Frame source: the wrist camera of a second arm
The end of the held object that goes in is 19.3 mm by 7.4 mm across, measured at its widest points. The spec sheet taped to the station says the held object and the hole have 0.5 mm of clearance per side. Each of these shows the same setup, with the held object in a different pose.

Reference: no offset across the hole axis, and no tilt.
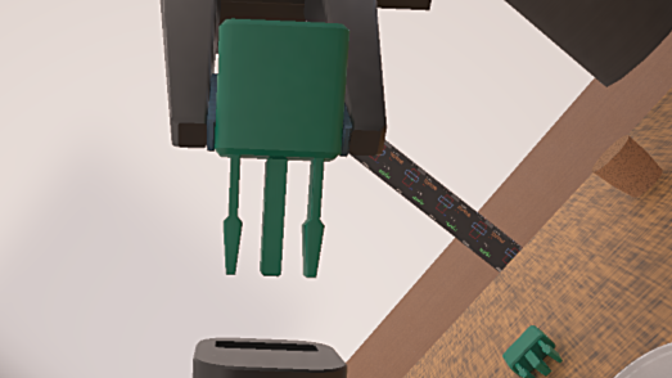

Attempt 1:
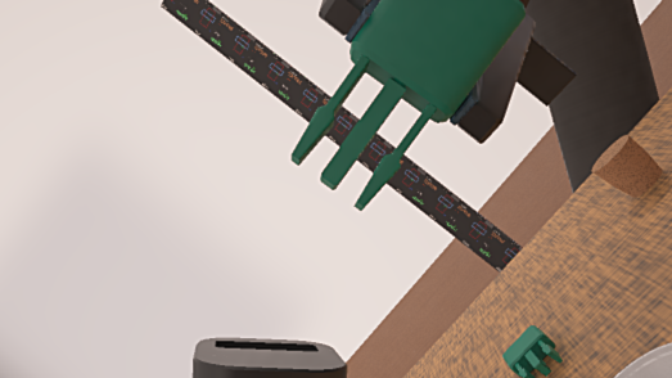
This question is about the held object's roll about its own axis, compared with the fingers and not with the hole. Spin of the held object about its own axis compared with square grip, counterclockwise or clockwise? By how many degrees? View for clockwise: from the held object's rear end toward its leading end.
clockwise, 7°

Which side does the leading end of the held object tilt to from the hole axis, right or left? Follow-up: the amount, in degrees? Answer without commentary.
left, 33°

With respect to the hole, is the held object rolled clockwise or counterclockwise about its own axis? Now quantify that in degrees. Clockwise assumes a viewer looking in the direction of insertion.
clockwise, 7°

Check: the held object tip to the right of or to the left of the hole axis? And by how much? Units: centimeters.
right, 1.0 cm

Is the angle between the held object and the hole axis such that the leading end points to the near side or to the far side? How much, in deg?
near side, 5°

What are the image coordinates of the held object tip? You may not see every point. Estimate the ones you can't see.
(326, 183)

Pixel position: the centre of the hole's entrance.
(266, 345)

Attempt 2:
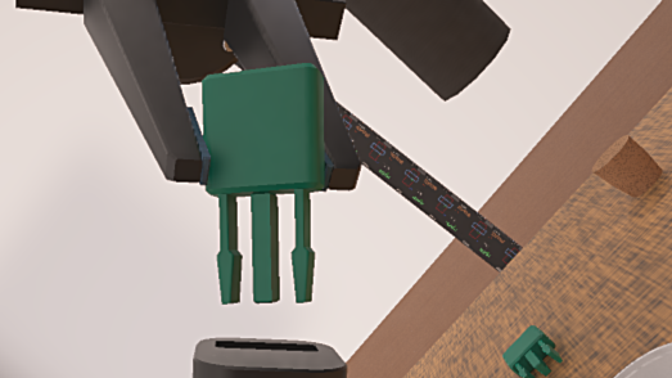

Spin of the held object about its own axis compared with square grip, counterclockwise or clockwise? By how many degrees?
clockwise, 31°

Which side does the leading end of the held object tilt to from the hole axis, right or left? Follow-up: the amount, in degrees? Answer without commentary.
right, 4°

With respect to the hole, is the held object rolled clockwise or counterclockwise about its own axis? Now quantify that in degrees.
clockwise, 18°

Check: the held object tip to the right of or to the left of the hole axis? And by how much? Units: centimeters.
0.0 cm

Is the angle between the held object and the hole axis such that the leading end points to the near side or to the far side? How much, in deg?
near side, 4°

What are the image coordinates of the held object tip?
(266, 302)

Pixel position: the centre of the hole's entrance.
(266, 345)

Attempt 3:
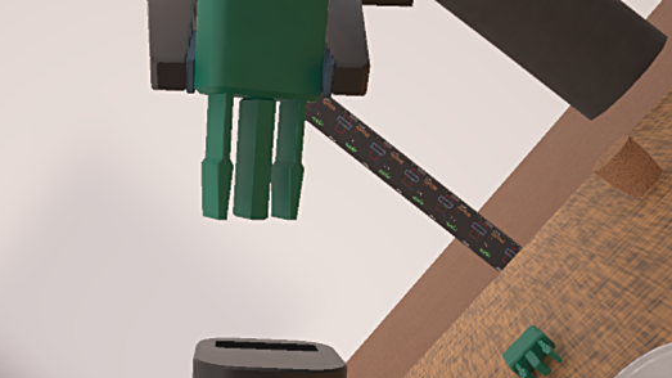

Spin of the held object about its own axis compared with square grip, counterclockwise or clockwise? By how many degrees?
counterclockwise, 27°

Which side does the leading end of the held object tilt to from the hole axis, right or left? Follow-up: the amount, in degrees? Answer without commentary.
left, 1°

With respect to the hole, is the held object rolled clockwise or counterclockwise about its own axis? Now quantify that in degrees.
counterclockwise, 27°

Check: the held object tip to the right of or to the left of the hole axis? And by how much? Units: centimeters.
left, 0.4 cm

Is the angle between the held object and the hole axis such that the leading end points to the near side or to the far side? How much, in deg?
far side, 5°

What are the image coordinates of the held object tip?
(249, 218)

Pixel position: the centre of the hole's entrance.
(266, 345)
